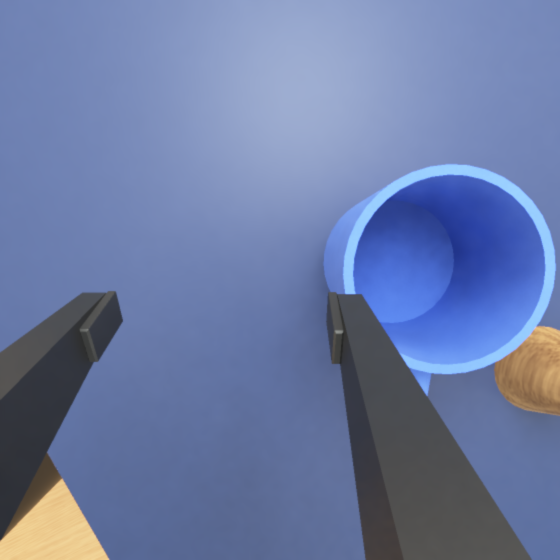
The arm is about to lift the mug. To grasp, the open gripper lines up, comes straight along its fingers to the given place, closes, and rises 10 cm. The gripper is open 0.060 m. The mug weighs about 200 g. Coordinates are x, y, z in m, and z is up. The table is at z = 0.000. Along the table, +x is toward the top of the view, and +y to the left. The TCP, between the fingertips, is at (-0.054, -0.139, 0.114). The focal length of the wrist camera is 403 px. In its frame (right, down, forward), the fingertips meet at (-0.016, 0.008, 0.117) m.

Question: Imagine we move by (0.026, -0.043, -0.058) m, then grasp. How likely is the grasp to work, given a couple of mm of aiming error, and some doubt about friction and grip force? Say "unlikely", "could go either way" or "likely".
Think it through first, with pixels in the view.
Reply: Open fingertips: (275, 226) and (417, 226)
Their height above the table: 0.057 m
Way in: clear.
The fingers overlap it by 0.033 m from their tips.
Width at the pads: 0.009 m
Once gripped, the pads press on it about 5° from head-on.
Weight: about 200 g
Center of mass: (406, 277)
The pads can hold that.
Answer: likely
